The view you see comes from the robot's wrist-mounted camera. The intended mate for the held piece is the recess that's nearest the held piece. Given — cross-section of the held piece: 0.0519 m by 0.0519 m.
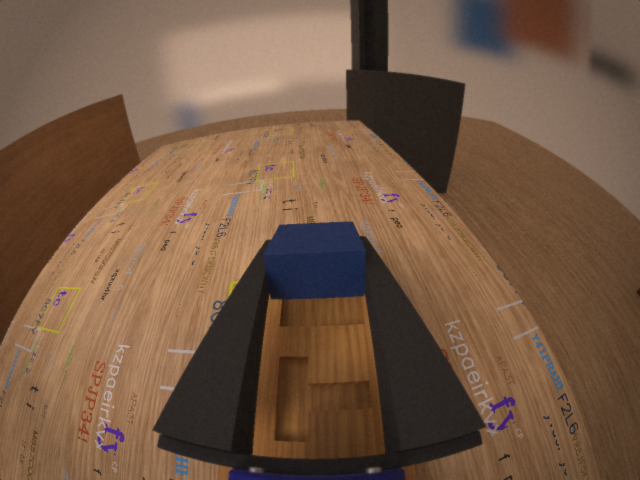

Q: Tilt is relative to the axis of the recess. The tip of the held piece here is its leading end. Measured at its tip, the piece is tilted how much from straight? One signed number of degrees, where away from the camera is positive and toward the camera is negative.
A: -19°
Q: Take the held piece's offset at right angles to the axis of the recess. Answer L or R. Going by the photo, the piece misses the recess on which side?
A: L
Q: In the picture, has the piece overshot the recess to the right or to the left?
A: It has overshot to the left.
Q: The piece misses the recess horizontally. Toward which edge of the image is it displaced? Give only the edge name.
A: left
